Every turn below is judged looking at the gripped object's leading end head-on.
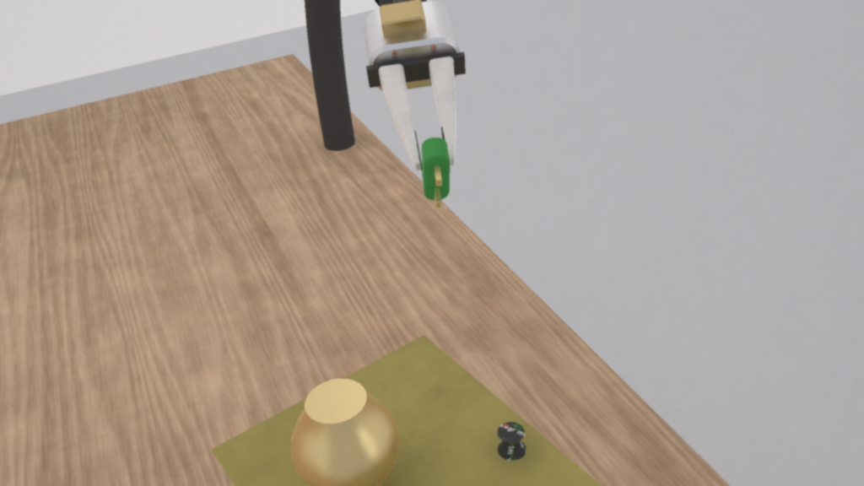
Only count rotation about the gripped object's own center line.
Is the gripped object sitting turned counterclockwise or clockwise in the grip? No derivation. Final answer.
clockwise
